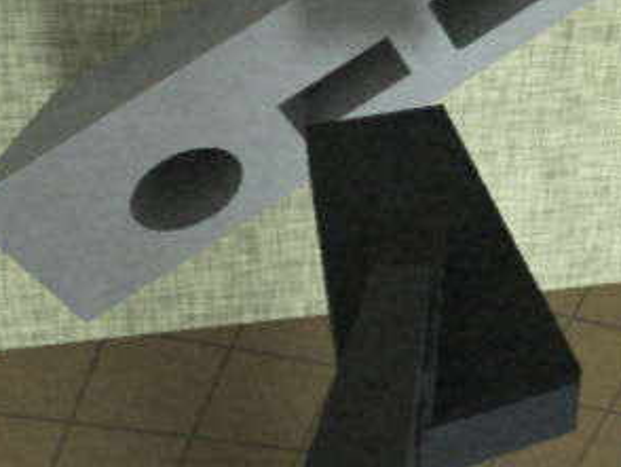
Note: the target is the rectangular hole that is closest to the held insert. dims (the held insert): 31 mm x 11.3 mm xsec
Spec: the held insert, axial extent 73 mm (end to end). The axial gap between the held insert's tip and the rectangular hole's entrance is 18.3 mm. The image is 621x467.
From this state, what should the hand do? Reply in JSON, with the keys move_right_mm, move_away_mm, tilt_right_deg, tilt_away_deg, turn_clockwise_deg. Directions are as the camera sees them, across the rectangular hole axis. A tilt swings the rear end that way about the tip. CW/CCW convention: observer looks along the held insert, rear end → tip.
{"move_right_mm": -5.8, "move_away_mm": -3.1, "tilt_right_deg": -5, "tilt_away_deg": -4, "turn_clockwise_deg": -30}
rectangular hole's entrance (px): (345, 89)
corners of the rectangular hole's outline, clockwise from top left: (276, 106), (387, 36), (412, 73), (305, 141)
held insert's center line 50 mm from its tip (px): (430, 304)
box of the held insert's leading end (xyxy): [308, 105, 437, 162]
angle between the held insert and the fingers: 19 degrees
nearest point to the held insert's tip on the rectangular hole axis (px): (348, 125)
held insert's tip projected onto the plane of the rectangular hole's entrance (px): (370, 96)
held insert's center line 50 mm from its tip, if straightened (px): (401, 295)
